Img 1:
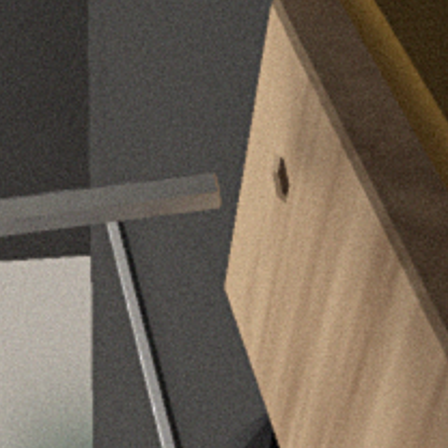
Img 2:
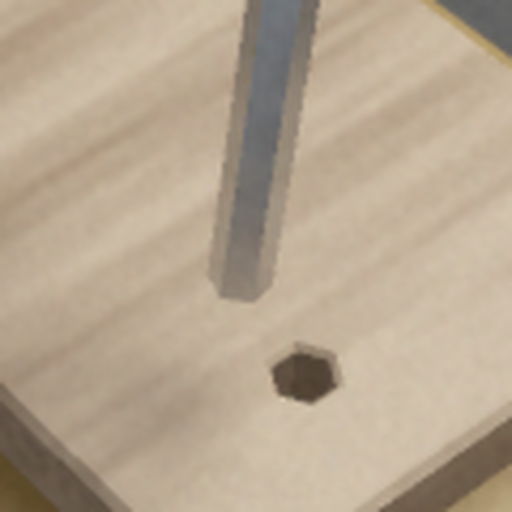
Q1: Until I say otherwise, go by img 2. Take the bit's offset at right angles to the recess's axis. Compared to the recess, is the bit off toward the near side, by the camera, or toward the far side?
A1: Toward the far side, 0.6 mm.
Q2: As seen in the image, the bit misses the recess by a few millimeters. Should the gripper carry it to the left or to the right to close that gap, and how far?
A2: To the right, 5.3 mm
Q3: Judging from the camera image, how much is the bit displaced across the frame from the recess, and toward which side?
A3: 5.3 mm toward the left
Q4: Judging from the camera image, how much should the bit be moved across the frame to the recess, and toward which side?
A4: 5.3 mm toward the right
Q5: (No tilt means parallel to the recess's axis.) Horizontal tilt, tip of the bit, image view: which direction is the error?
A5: Left
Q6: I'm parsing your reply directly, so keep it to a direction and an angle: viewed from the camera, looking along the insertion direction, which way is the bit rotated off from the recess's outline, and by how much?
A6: counterclockwise 10°
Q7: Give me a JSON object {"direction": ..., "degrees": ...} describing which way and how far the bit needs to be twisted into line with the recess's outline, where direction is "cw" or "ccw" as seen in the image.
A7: {"direction": "cw", "degrees": 10}
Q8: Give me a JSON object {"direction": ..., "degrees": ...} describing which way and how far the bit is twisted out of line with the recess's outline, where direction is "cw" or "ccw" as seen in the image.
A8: {"direction": "ccw", "degrees": 10}
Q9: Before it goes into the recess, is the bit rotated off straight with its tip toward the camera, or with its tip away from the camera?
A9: It's rotated with its tip toward the camera.
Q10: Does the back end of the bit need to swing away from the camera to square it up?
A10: No
